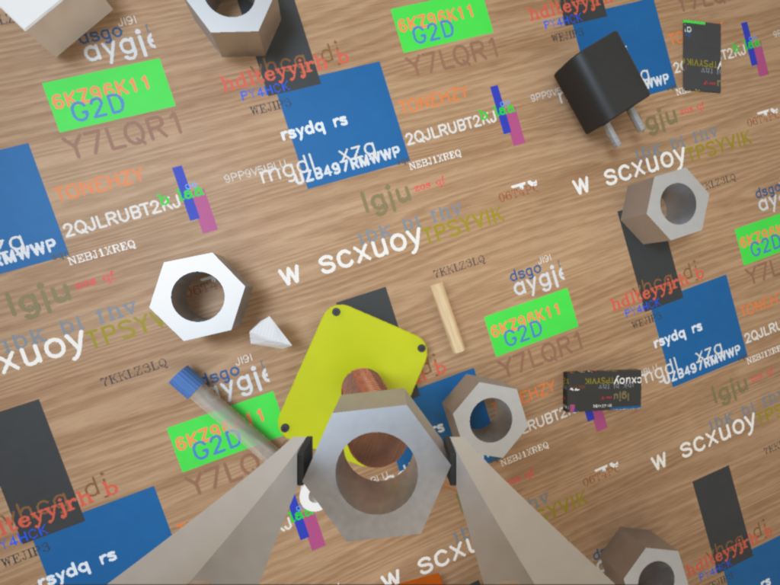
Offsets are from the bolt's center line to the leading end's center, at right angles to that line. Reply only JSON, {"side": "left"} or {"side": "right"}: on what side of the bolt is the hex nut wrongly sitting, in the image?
{"side": "left"}

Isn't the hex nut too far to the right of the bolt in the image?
No

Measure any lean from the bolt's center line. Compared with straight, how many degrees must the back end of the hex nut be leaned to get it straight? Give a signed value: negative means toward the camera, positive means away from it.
+3.3°

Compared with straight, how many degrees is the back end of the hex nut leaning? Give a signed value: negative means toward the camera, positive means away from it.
-3.3°

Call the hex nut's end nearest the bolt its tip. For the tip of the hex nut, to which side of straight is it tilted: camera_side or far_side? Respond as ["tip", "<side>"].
["tip", "far_side"]

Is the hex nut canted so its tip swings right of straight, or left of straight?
Right
